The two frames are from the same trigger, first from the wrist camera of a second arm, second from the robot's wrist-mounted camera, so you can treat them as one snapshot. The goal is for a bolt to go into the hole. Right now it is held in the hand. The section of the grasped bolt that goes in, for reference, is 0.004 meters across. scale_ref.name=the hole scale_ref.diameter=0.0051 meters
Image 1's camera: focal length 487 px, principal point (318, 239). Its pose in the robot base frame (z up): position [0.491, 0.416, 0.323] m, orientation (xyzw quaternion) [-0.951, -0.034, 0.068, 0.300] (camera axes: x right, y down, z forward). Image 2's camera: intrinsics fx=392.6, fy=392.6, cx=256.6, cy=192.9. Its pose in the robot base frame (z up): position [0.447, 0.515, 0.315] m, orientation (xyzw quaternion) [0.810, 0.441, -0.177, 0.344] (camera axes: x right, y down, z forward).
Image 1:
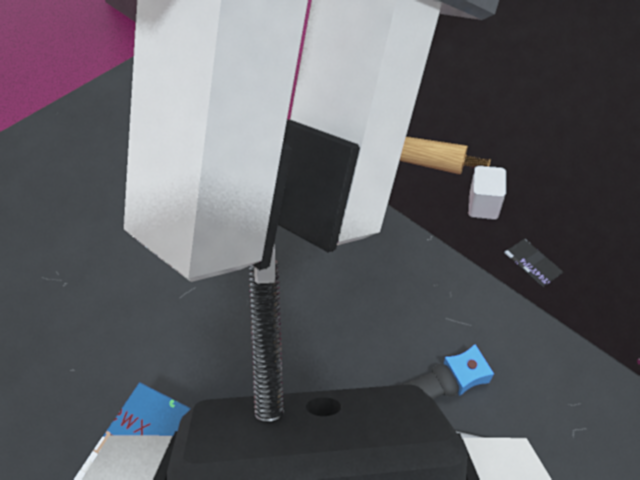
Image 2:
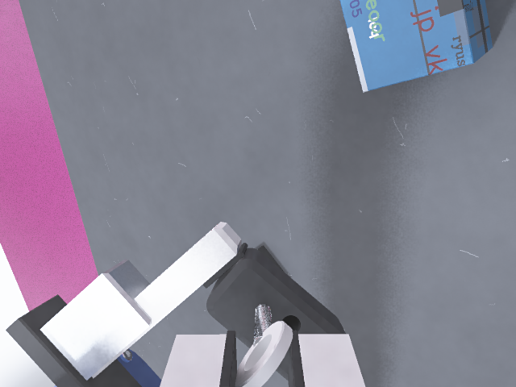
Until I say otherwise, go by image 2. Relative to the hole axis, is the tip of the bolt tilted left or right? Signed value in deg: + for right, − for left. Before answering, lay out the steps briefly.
Tip at (263, 311)
30 mm back along its center line: (262, 365)
If it were straight, that would be at (261, 367)
The difference has a component of 1.2 px right
At about 5.59 px/mm, that's 1.2 / 5.59 = 0.2 mm
Its rear end leans asin(0.2 / 30) = 0° that way
Answer: 0
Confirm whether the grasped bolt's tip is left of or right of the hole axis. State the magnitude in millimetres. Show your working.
Tip at (263, 311), hole at (290, 325)
Gap along the axis ≈ 0.5 mm
Pushed straight in, it lands at (263, 310)
Its miss has a component of 26.4 px left
Scale that way ≈ 3.9 px/mm
Offset = 26.4 / 3.9 = 6.8 mm
Answer: 6.8 mm left
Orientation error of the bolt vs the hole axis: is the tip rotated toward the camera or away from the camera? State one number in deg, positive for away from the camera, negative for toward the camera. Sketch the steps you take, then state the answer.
If it were straight, the bolt would be seen about 19° from end-on
It's seen about 18° from end-on
Its rear end leans 19 - 18 = 1° toward the camera, so its tip points away from the camera
Answer: 1
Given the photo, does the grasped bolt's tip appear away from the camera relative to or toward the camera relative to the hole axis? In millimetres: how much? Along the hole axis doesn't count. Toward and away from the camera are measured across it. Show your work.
Image 2: tip at (263, 311), hole at (290, 325)
Image 1: tip at (269, 414), hole at (323, 406)
Let g be the gap along the axis, d the offset away from image 2's camera, and s the offset to the right in image 2
s ≈ -6.8 mm
In image 2 it looks -4.4 mm out along the axis: 0.36 g + 0.93 d + 0.08 s = -4.4
In image 1 it looks -1.0 mm out along the axis: 0.86 g - 0.31 d + 0.41 s = -1.0
Solving: g = 0.5 mm, d = -4.3 mm
Answer: 4.3 mm toward
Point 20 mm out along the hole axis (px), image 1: (322, 271)
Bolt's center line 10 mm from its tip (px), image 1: (266, 346)
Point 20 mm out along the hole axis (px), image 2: (296, 361)
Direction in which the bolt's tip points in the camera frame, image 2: [0.02, -0.02, 1.00]
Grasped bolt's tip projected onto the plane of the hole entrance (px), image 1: (269, 417)
